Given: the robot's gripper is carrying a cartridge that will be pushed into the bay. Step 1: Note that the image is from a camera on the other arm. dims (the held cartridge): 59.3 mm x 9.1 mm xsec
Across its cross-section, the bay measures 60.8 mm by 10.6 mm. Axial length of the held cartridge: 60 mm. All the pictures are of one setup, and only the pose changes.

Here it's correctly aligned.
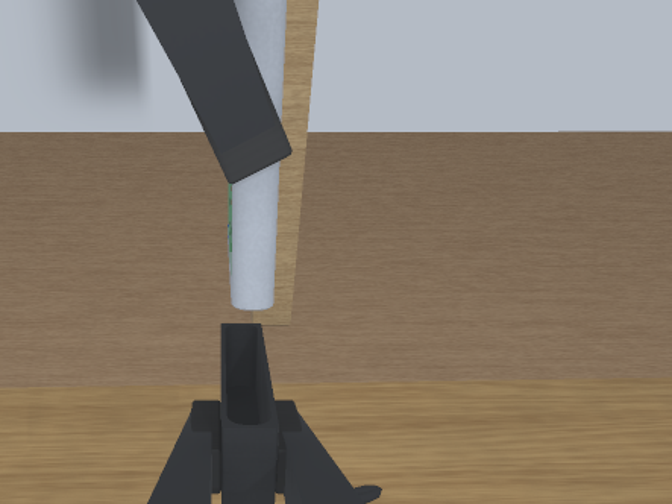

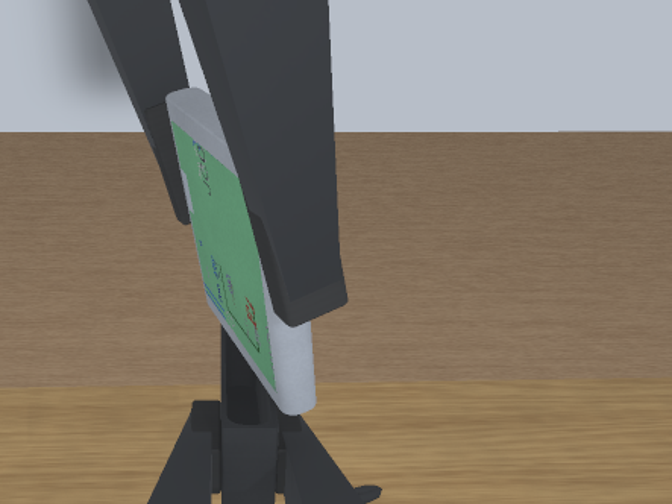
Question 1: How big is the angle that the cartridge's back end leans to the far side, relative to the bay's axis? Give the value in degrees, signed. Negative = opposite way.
-14
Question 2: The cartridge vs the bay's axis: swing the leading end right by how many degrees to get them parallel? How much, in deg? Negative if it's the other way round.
-8
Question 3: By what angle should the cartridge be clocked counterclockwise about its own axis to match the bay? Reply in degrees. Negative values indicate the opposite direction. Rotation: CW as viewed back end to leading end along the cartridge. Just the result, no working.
-19
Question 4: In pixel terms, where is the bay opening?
[244, 366]

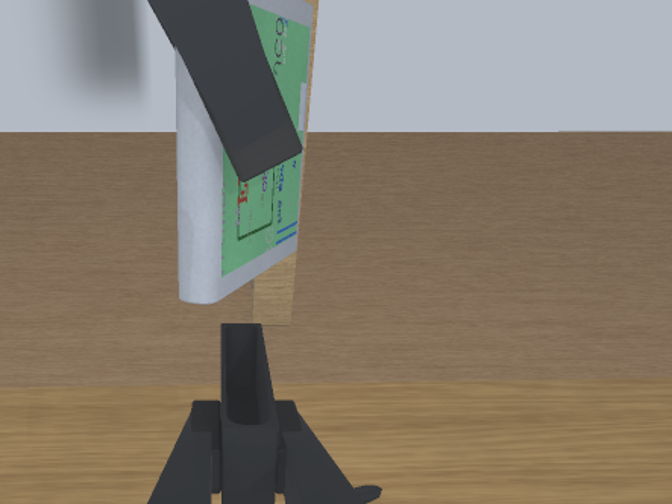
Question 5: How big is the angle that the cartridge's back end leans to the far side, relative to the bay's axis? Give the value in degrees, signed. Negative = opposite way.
+2
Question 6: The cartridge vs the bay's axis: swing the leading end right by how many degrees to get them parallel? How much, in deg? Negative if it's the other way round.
+1
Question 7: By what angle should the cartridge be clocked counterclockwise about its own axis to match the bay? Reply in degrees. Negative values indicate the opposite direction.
+25
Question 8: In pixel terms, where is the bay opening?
[244, 366]

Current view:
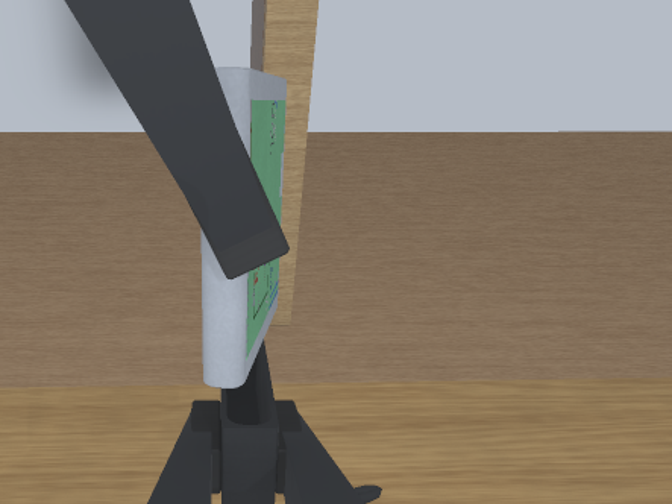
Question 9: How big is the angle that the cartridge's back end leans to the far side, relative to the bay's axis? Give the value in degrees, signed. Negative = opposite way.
+2
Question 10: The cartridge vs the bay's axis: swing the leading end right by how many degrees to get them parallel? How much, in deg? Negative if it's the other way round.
0
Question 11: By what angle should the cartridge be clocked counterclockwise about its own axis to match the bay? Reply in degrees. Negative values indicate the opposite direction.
+13
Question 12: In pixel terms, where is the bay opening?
[244, 366]

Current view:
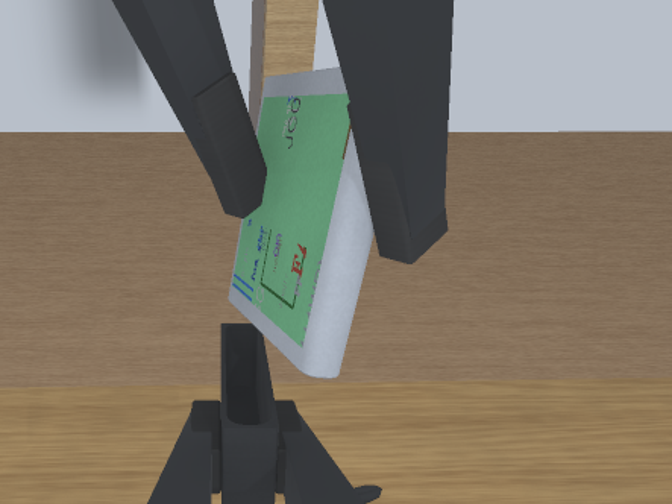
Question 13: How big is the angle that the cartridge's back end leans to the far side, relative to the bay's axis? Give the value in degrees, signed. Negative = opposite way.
+6
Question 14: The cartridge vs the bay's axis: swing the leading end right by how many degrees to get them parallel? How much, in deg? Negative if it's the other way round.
+8
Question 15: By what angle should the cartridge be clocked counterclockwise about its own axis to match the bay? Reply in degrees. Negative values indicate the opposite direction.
-16
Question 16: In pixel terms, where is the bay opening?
[244, 366]

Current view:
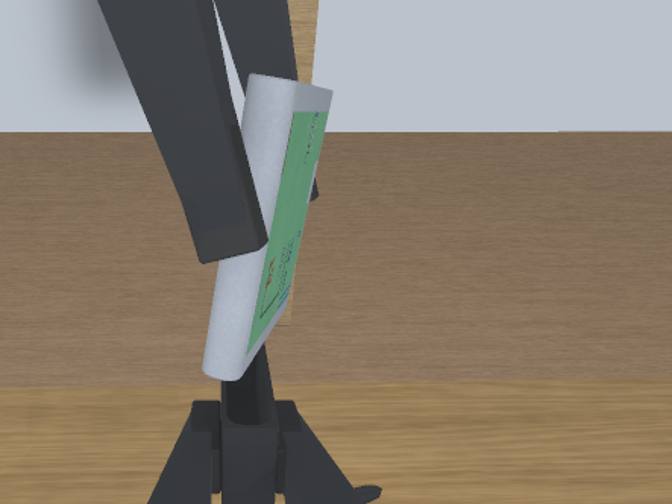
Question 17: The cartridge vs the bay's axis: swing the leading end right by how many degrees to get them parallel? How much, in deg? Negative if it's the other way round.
+9
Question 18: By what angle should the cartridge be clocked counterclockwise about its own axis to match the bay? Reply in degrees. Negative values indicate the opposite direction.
+17
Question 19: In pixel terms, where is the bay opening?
[244, 366]

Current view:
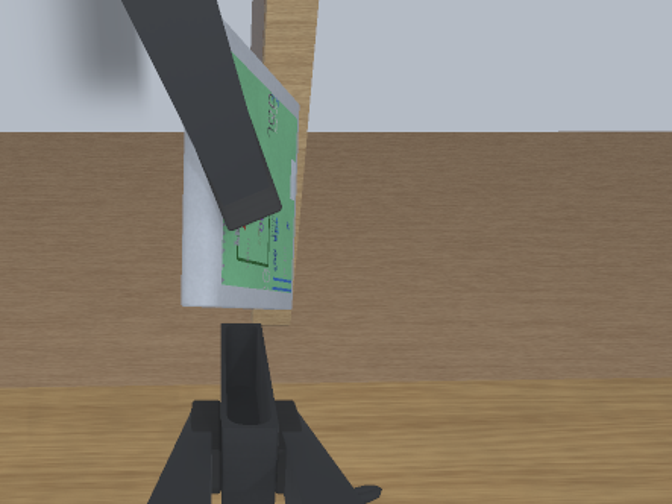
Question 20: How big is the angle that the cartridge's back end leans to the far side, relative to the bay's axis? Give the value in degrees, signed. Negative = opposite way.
+21
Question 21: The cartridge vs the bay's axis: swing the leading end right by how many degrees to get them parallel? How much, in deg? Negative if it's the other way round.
0
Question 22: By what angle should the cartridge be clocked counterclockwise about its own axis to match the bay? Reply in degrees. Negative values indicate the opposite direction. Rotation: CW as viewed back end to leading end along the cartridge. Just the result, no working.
+25
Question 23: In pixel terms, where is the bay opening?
[244, 366]

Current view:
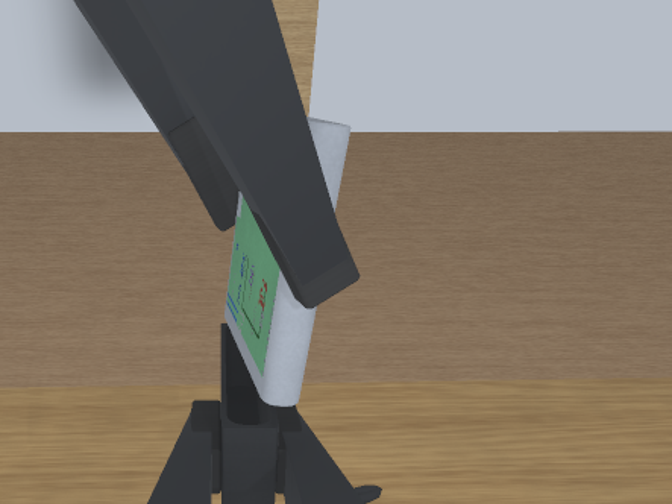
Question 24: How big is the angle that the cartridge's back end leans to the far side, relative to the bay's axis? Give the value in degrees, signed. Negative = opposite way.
+1
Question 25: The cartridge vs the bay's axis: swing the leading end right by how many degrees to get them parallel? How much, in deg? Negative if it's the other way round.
+6
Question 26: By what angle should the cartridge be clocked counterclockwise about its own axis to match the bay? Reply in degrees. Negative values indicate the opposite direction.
-9
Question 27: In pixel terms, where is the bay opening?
[244, 366]
